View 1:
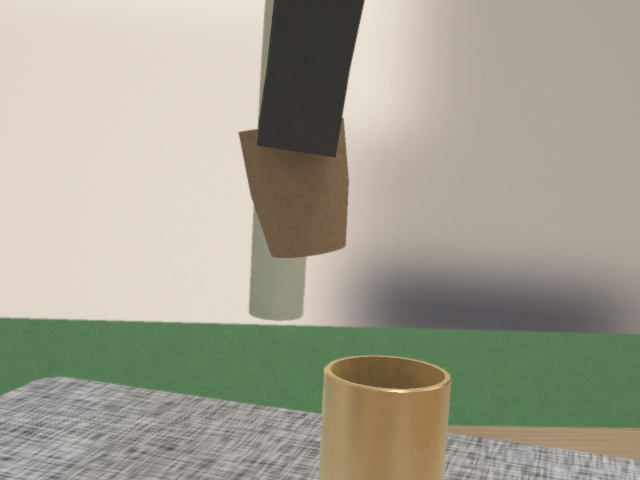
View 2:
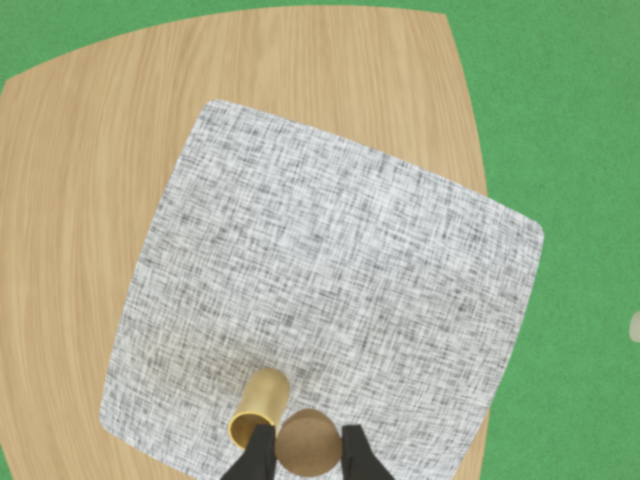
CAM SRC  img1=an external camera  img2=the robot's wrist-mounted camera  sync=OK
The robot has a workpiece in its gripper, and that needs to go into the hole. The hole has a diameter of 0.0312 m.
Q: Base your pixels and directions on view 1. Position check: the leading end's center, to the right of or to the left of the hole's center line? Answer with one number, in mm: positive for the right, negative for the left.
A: -24.9

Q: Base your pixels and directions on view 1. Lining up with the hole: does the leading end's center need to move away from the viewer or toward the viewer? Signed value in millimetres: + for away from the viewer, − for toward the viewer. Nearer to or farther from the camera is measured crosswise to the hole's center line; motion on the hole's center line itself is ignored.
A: -36.6

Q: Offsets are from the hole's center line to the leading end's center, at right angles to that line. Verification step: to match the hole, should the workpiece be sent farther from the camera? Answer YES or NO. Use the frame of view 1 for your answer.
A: NO

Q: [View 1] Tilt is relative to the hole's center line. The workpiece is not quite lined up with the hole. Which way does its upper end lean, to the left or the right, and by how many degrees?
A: To the left, 10.6°
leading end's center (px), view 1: (308, 250)
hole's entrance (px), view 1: (387, 371)
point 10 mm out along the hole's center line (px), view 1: (389, 335)
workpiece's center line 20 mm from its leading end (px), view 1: (299, 186)
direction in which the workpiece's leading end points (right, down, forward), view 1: [0.13, 0.98, 0.15]
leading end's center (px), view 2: (309, 426)
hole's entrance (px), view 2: (252, 432)
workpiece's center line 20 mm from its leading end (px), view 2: (308, 436)
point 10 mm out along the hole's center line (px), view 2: (249, 439)
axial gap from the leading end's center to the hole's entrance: 26.8 mm
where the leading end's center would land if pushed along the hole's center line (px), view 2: (309, 408)
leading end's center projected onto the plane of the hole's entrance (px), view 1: (304, 334)
